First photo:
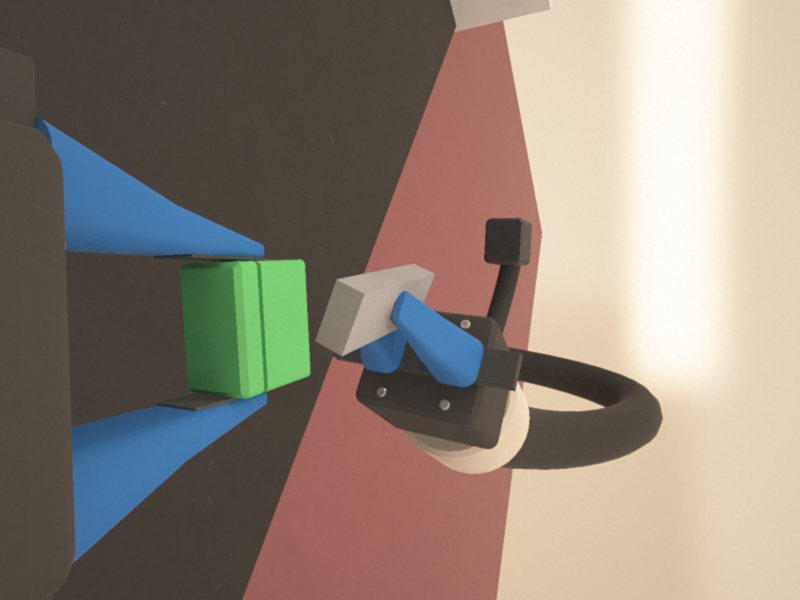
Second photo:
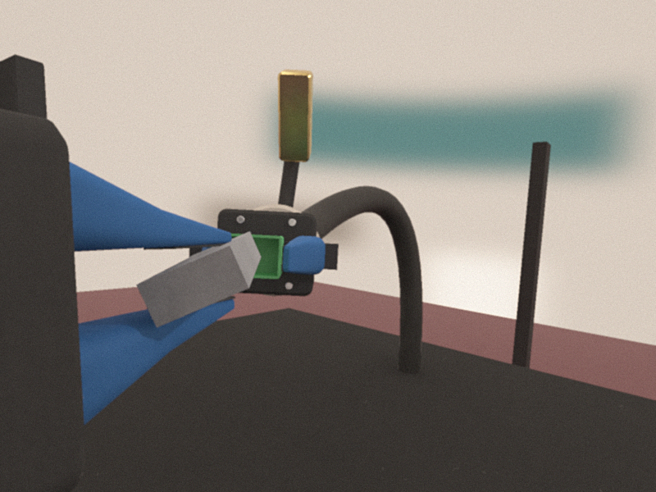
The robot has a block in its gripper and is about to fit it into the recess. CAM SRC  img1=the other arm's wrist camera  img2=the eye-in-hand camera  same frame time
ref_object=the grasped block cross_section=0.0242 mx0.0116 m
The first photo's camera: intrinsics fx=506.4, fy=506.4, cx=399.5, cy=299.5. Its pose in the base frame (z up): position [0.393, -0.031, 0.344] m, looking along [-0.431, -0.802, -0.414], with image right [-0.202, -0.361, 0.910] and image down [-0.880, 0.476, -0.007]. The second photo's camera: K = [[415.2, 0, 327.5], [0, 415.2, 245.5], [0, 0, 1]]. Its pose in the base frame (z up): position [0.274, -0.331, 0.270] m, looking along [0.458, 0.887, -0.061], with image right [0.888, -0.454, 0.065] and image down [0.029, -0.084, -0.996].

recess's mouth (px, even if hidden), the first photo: (278, 318)
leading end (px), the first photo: (339, 318)
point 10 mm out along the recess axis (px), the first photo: (300, 314)
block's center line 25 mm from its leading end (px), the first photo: (371, 307)
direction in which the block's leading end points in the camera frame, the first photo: [-0.40, 0.14, -0.91]
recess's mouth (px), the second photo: (246, 255)
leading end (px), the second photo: (228, 255)
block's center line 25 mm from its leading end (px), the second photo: (219, 263)
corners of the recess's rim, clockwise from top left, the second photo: (214, 235), (279, 238), (277, 276), (212, 273)
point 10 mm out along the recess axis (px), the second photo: (243, 256)
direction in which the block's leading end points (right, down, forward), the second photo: [-0.12, -0.08, 0.99]
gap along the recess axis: 30 mm
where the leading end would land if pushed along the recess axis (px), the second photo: (238, 253)
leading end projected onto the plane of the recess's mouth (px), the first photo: (282, 330)
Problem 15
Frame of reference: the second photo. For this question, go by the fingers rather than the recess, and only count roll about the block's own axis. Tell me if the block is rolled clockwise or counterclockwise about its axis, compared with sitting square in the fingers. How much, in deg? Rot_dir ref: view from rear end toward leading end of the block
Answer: 21° counterclockwise
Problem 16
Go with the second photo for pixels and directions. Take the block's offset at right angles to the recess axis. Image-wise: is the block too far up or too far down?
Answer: Too far up
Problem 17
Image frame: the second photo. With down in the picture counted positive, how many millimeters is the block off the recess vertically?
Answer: -1 mm
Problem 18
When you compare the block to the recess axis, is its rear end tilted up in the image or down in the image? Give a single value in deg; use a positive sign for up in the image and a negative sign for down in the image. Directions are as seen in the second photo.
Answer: -4
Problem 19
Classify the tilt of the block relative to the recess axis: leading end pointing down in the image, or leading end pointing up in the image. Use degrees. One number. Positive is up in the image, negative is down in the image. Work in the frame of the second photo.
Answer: 4
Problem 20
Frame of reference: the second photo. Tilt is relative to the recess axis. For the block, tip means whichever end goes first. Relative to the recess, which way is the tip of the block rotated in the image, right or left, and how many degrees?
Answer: Left, 3 degrees
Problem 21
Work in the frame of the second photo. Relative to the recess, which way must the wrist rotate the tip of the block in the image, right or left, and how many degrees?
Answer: Right, 3 degrees
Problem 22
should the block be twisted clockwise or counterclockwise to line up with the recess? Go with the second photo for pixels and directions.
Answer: clockwise
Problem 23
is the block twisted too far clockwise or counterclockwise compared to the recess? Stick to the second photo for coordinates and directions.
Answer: counterclockwise
